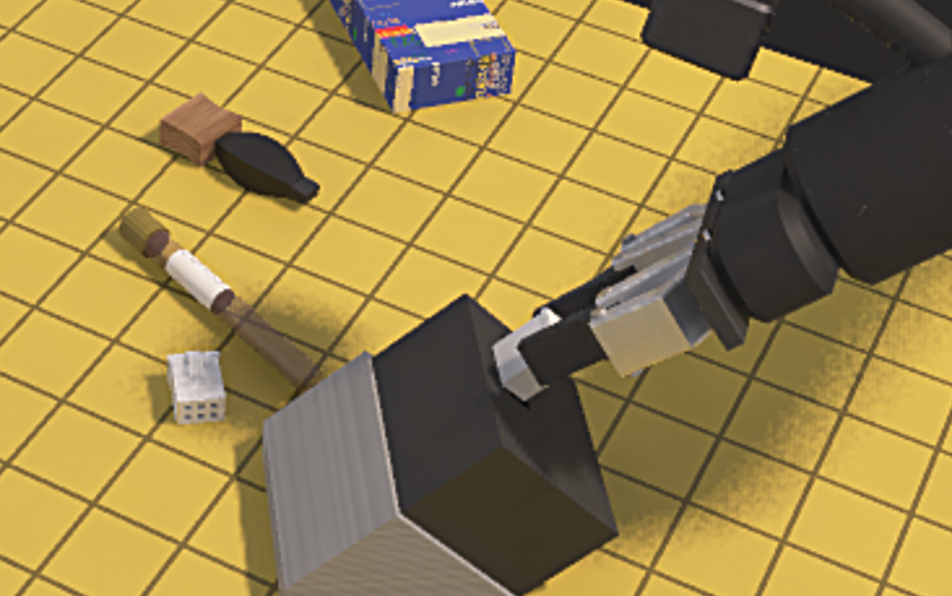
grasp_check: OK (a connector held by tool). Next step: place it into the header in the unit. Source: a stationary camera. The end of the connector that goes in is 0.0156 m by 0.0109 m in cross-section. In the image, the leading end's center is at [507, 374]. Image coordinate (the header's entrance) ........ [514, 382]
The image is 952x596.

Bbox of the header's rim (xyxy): [497, 353, 530, 411]
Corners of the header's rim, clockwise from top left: [497, 353], [520, 372], [530, 411], [507, 392]
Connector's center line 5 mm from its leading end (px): [520, 365]
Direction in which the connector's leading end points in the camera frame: [-0.75, 0.57, 0.33]
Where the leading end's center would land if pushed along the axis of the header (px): [507, 374]
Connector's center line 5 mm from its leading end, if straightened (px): [520, 365]

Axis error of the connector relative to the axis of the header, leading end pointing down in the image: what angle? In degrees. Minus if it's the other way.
0

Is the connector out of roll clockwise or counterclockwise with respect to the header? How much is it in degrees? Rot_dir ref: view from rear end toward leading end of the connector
1 deg counterclockwise

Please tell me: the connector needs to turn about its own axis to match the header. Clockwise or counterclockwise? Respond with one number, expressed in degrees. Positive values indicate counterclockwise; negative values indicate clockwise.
-1

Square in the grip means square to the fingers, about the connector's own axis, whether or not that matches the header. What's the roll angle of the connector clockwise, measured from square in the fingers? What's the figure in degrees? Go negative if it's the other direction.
-31

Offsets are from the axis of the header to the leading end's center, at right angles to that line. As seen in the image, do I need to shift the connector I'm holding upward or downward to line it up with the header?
downward

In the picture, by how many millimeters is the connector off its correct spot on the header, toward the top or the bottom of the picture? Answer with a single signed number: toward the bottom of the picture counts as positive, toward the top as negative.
-3.1 mm

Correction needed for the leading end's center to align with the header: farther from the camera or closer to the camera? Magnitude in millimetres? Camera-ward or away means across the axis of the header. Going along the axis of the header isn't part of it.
Unclear from this view: probably between 6.0 mm closer and 4.0 mm farther. I'd look again from closer, or from another side.
